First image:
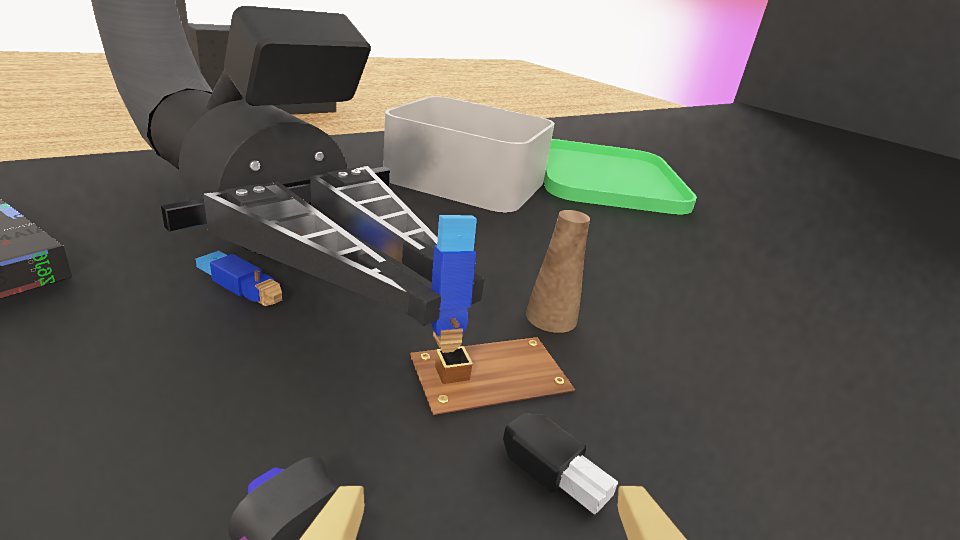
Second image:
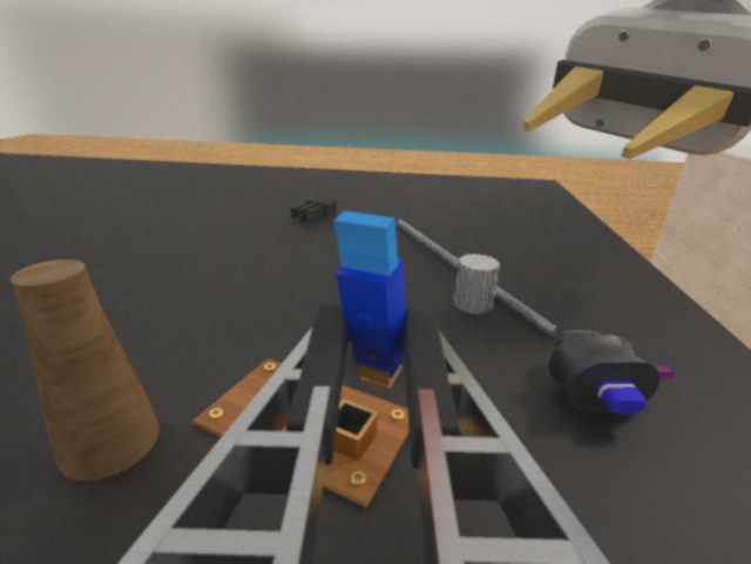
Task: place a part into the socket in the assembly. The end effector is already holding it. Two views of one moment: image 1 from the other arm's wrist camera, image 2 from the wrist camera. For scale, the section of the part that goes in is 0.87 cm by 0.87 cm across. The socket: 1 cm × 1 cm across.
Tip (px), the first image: (446, 349)
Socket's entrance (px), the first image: (454, 356)
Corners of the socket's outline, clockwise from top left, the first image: (439, 350), (461, 347), (469, 362), (446, 365)
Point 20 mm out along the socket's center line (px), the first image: (459, 317)
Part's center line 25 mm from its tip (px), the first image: (451, 290)
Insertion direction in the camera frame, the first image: [-0.12, 0.87, 0.47]
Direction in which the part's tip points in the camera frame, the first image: [-0.10, 0.94, 0.31]
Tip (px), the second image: (382, 384)
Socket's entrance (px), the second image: (350, 418)
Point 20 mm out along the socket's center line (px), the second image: (350, 364)
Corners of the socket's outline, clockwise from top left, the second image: (344, 402), (373, 413), (357, 435), (327, 423)
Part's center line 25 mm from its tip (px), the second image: (375, 319)
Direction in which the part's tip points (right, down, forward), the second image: [0.09, 0.82, 0.57]
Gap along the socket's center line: 10.2 mm
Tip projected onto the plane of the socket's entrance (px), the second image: (381, 410)
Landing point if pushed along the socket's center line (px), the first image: (444, 369)
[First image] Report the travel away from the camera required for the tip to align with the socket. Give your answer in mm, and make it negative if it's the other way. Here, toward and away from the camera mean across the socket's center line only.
9.3
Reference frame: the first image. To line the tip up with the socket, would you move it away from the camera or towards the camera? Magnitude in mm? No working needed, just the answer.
9.3 mm away
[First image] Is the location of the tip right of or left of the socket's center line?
Left
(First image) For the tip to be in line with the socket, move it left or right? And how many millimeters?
3.6 mm right
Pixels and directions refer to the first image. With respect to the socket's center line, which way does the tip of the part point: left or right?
Right
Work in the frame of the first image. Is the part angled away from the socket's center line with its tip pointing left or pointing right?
Right
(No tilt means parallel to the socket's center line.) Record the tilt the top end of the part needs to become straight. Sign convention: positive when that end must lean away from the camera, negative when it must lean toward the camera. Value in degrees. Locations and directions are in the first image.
-10.0°
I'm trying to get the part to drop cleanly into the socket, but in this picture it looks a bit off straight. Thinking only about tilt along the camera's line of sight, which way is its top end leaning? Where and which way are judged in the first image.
Away from the camera
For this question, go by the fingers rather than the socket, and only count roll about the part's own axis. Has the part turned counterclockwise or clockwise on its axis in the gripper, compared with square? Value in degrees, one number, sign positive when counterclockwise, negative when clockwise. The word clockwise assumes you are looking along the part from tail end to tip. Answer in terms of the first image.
-24.8
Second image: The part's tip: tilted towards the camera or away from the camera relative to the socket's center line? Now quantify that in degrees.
8.0° away
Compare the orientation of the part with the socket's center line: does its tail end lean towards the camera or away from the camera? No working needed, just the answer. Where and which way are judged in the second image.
Towards
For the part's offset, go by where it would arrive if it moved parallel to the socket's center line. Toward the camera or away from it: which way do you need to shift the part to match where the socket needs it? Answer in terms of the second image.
Toward
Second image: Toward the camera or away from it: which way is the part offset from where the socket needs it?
Away
